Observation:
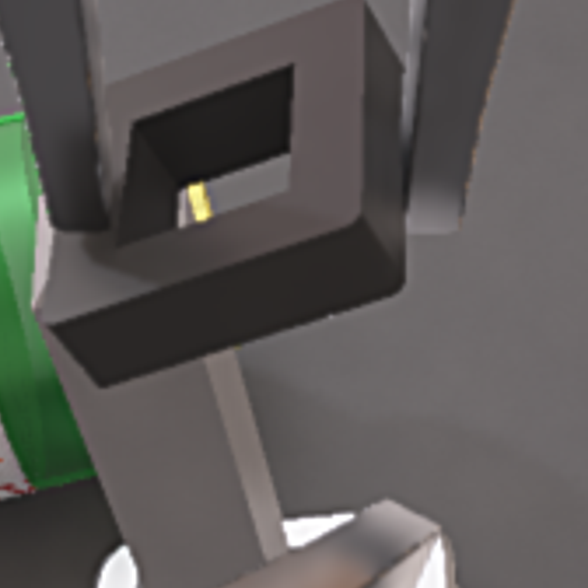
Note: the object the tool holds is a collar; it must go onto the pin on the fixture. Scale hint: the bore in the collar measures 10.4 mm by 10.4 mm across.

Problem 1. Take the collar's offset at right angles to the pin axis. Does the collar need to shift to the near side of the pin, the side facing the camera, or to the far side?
far
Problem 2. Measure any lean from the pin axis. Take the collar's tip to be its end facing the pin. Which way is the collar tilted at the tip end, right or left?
Right
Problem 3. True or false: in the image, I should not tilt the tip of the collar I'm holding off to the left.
False
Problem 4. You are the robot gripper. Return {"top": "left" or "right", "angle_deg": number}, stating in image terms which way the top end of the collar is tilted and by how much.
{"top": "left", "angle_deg": 16.1}
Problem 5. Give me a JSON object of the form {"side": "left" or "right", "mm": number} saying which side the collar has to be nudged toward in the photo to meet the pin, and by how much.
{"side": "left", "mm": 8.6}
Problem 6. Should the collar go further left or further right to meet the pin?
left
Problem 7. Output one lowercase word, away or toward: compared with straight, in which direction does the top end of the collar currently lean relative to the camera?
away
